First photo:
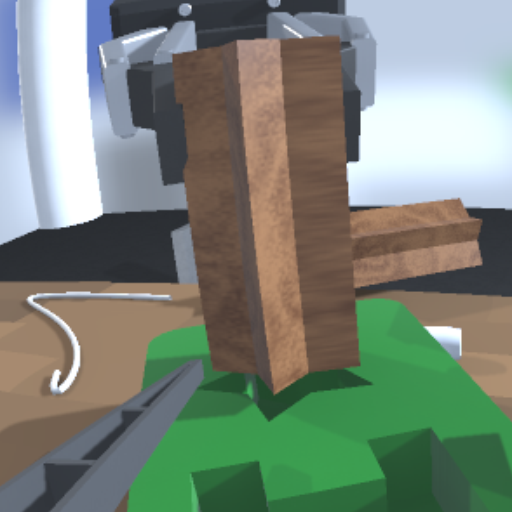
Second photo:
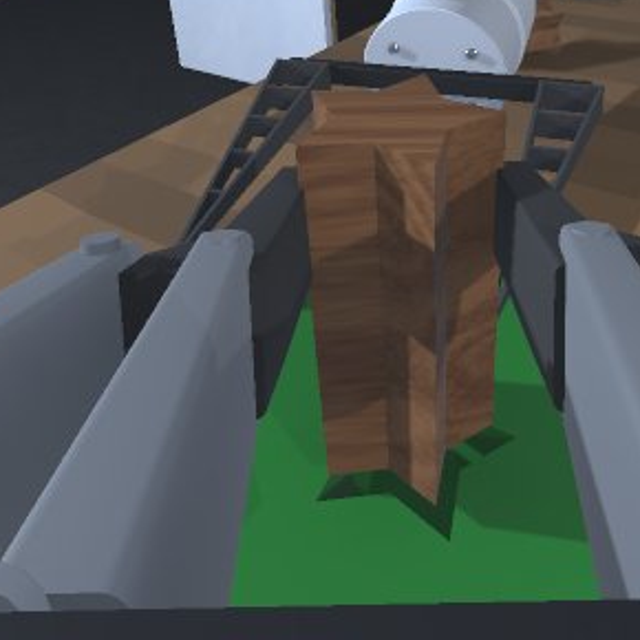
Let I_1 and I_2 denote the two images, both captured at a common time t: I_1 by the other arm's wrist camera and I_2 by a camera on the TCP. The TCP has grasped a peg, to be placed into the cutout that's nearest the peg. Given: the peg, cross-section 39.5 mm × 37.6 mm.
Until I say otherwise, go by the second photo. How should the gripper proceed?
It's lined up and straight, so guide it straight in.
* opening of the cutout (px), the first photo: (286, 373)
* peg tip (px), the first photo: (289, 358)
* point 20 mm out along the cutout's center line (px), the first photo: (278, 304)
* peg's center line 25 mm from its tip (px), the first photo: (278, 269)
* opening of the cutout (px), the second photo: (409, 439)
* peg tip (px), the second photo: (404, 426)
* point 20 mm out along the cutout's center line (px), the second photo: (407, 377)
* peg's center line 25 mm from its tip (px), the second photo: (401, 345)
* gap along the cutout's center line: 4.4 mm
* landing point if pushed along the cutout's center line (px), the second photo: (404, 439)
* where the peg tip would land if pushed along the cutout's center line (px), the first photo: (290, 372)
